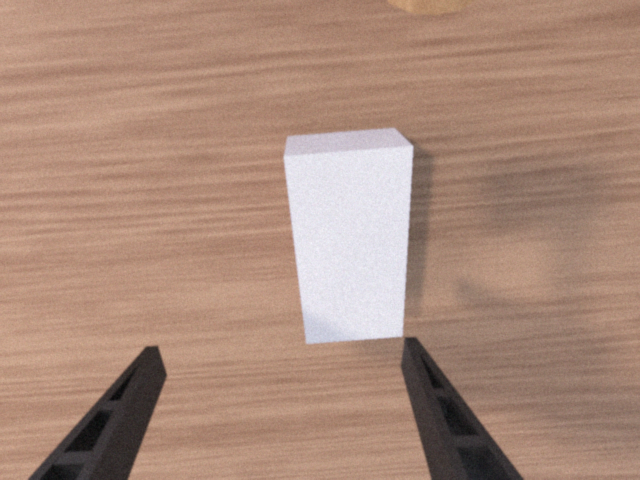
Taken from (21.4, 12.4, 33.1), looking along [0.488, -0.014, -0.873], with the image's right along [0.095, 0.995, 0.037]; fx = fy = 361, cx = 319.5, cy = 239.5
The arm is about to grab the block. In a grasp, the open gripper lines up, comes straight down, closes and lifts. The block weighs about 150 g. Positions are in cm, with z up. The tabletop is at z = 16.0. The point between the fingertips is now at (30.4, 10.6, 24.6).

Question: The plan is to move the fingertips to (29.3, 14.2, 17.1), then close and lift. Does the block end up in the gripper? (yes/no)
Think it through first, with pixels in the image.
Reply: Open fingertips: (281, 218) and (439, 214)
Their height above the table: 1.1 cm
Way in: clear.
The fingers overlap it by 2.2 cm from their tips.
Width at the pads: 5.0 cm
Once gripped, the pads press on it head-on.
Weight: about 150 g
Center of mass: (348, 241), 1.1 cm horizontally from the middle of where it's gripped
The pads can hold that.
Answer: yes

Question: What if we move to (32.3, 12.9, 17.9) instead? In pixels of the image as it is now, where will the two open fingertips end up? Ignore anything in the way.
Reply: (263, 281) and (414, 276)

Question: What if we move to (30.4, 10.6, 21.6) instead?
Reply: (189, 300) and (384, 294)

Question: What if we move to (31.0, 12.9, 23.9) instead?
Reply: (238, 351) and (459, 343)

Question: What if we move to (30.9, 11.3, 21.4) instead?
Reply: (209, 307) and (399, 301)

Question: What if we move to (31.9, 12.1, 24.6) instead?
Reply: (219, 388) and (443, 380)

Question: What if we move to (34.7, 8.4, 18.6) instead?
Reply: (184, 333) and (332, 329)

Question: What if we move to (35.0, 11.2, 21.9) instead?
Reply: (228, 384) and (399, 378)

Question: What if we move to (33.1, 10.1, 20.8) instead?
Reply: (198, 339) and (369, 333)
